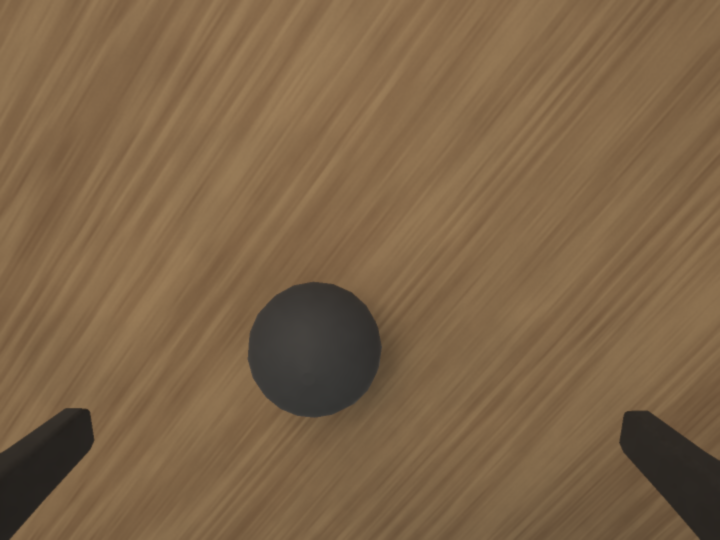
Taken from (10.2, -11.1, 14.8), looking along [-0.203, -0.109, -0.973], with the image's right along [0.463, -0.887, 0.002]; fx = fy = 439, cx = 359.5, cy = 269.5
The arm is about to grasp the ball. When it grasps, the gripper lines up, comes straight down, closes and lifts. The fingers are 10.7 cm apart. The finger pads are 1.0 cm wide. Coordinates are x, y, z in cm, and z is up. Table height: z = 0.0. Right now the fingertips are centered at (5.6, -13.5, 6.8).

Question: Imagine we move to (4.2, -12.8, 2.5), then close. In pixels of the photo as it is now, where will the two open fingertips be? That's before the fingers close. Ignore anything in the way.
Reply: (141, 371) and (493, 372)

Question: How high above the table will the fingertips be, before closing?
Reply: 2.5 cm

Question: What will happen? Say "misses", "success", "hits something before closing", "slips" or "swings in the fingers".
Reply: success
